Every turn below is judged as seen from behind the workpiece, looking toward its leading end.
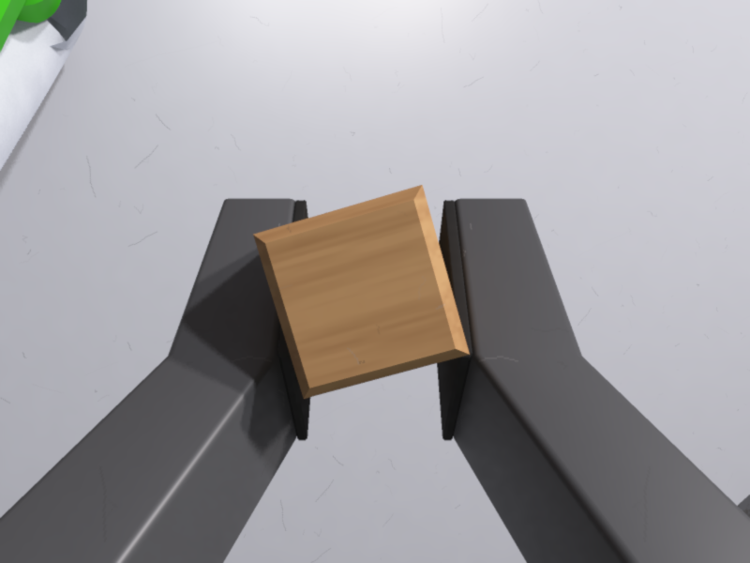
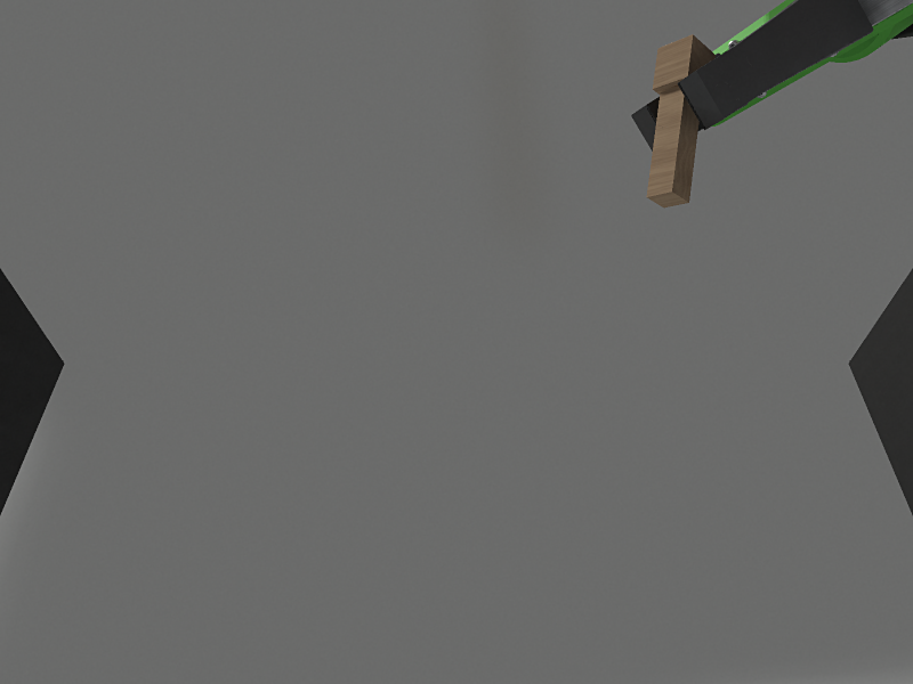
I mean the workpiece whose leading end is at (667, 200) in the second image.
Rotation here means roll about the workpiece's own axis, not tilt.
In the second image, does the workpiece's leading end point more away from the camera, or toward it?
toward

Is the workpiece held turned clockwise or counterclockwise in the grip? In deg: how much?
counterclockwise, 16.1°

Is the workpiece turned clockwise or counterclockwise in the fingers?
counterclockwise
